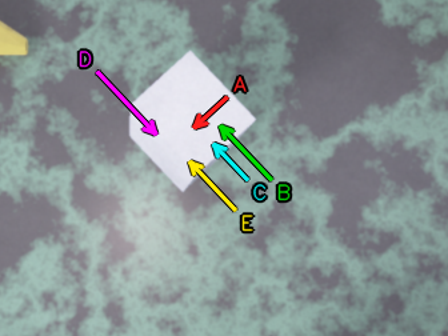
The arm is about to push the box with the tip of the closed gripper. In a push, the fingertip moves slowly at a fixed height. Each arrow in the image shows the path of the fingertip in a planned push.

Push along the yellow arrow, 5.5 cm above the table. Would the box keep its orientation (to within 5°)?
No.
